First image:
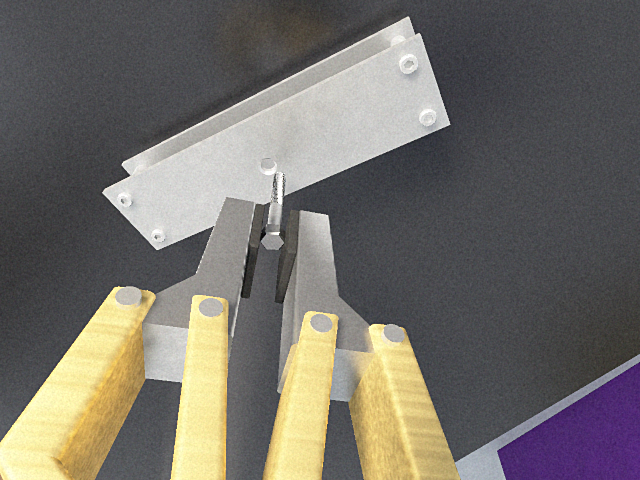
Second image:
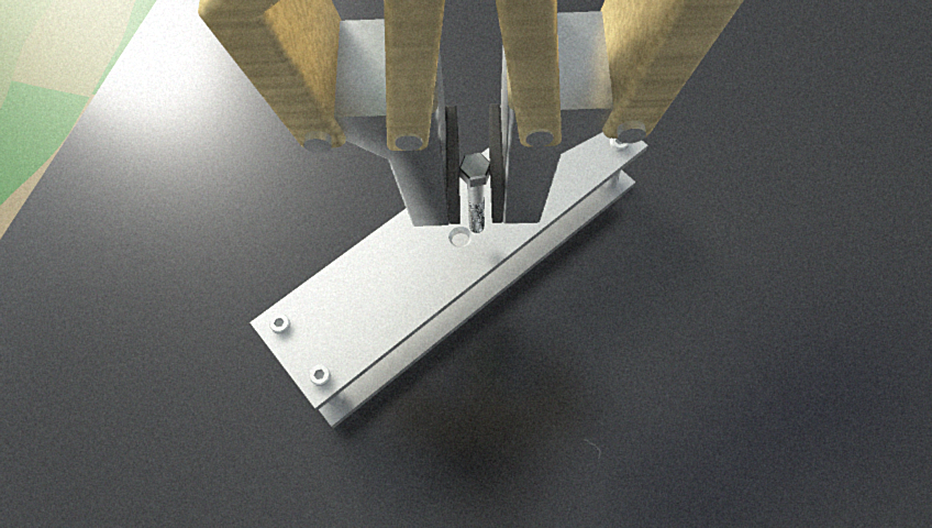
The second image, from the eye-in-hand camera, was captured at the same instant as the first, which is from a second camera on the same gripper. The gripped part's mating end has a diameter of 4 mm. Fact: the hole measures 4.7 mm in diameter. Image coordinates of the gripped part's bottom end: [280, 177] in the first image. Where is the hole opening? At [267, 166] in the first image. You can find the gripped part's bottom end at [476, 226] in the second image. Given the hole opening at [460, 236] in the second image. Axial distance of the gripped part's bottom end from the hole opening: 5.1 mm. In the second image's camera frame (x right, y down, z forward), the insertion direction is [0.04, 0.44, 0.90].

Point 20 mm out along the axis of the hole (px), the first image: [261, 201]
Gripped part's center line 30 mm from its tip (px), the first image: [272, 240]
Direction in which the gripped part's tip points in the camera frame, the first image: [0.00, -0.67, 0.74]
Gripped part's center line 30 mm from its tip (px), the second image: [475, 166]
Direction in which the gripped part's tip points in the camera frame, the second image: [0.03, 0.39, 0.92]
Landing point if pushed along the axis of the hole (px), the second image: [477, 236]
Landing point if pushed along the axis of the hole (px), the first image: [281, 168]
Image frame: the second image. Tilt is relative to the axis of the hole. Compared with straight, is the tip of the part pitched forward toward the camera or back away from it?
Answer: The tip is pitched back away from the camera.
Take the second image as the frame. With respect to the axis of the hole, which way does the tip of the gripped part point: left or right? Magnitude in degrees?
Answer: 0°
